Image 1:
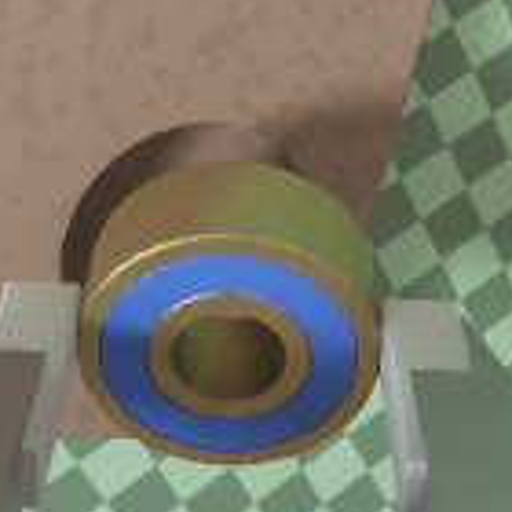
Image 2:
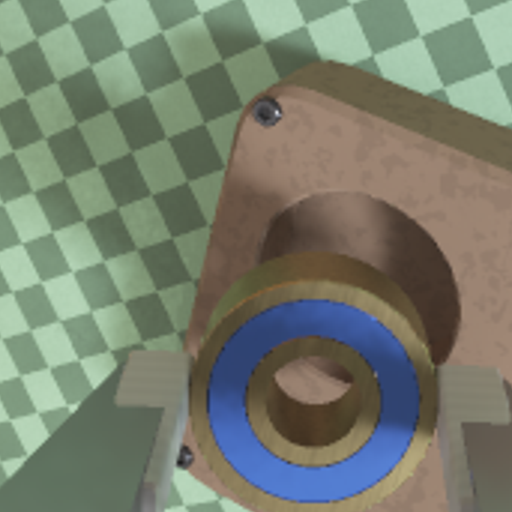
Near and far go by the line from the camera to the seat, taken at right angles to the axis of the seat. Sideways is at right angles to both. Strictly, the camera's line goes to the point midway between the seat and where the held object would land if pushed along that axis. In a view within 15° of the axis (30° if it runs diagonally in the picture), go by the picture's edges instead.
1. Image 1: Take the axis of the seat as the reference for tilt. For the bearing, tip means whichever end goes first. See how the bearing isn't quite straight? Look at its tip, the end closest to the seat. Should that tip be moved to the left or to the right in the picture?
Left

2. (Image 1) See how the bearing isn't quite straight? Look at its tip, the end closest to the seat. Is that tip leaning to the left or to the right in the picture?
Right

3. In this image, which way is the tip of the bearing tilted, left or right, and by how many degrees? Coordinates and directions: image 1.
Right, 24 degrees

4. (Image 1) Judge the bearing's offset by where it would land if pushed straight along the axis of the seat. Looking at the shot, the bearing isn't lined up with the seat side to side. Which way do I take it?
Left

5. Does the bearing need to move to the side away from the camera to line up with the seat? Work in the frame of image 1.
Yes
